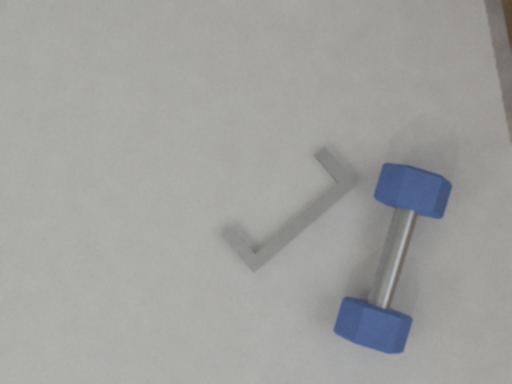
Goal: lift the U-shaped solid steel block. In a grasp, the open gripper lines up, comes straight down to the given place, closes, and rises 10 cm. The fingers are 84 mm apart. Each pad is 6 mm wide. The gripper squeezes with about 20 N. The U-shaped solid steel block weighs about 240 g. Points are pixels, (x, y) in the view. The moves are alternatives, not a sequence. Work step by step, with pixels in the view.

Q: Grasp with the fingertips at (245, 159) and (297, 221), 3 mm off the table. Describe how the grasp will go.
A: Way in: a finger hits the U-shaped solid steel block at (296, 223).
Answer: A finger hits the U-shaped solid steel block on the way in.

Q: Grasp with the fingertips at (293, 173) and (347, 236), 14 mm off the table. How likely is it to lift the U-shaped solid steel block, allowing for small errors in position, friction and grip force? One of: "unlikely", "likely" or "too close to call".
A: Way in: clear.
Between the pads: nothing. They close 4 mm short of it.
Answer: unlikely

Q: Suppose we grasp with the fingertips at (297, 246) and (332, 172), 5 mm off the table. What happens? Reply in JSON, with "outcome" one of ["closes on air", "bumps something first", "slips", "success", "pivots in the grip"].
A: Way in: a finger hits the U-shaped solid steel block at (335, 173).
Answer: {"outcome": "bumps something first"}

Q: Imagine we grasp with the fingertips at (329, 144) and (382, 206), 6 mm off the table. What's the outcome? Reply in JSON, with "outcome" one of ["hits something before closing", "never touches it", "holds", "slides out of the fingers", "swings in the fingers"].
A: Way in: a finger hits the dumbbell at (395, 203).
Answer: {"outcome": "hits something before closing"}

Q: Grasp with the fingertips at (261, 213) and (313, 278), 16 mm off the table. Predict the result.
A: Way in: clear.
Between the pads: nothing. They close 6 mm short of it.
Answer: The fingers miss it, and close on air.
